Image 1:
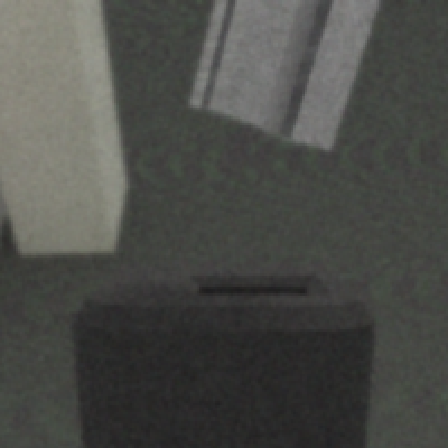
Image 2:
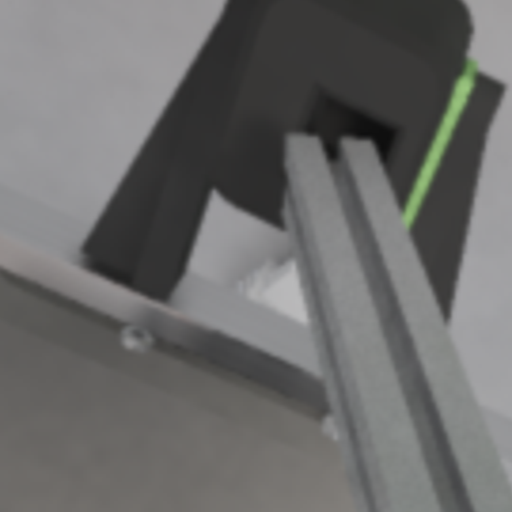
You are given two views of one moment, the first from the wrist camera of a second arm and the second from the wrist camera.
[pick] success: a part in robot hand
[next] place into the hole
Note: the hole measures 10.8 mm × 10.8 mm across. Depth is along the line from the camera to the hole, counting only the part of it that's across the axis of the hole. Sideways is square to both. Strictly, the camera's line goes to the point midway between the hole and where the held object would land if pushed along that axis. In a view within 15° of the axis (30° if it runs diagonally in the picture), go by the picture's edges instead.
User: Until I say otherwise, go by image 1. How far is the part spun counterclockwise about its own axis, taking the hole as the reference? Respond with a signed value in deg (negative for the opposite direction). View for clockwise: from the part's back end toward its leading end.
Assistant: 17
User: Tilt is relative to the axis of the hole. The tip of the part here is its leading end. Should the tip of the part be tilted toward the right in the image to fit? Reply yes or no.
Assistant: yes
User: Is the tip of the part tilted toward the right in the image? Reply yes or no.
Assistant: no
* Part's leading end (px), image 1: (257, 127)
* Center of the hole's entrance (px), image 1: (255, 284)
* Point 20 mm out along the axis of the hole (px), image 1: (259, 31)
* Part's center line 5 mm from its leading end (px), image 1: (276, 63)
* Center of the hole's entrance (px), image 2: (342, 152)
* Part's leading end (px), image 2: (326, 179)
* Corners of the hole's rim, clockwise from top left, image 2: (318, 92), (397, 132), (365, 209), (288, 172)
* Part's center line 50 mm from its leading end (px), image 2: (394, 389)
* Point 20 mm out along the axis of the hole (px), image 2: (318, 194)
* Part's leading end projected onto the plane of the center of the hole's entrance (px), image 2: (342, 152)
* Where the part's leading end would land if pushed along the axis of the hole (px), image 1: (255, 284)
